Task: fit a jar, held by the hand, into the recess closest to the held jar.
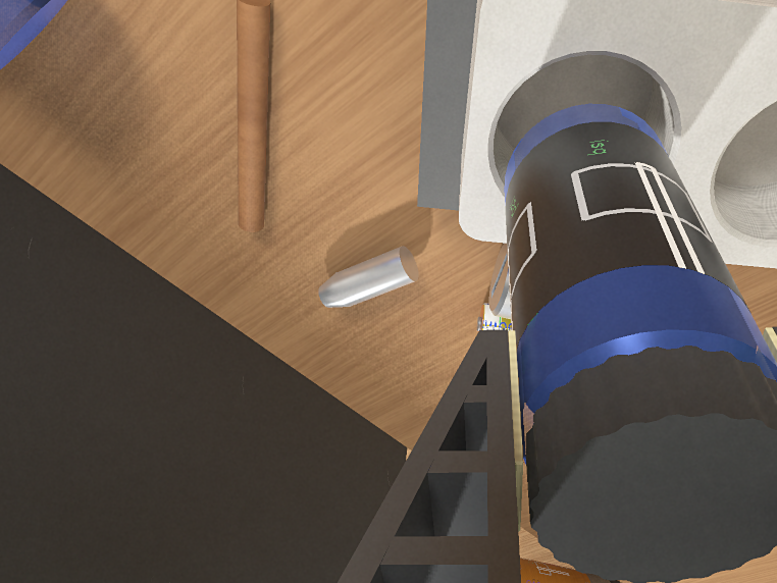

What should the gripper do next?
Swing the jar's rear end 4.9° to the far side, pivoting on its leading end. Shift the jar 4.7 mm to the near side. Then slide it straight in.
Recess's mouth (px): (583, 148)
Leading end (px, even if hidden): (584, 181)
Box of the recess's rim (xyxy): [493, 57, 675, 223]
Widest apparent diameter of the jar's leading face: 148 px
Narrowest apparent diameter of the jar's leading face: 129 px
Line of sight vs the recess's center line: 29.7°
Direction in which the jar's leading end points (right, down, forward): [0.01, -0.65, 0.76]
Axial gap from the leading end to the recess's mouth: 7.2 mm
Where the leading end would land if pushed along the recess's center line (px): (581, 166)
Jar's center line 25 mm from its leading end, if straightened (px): (596, 240)
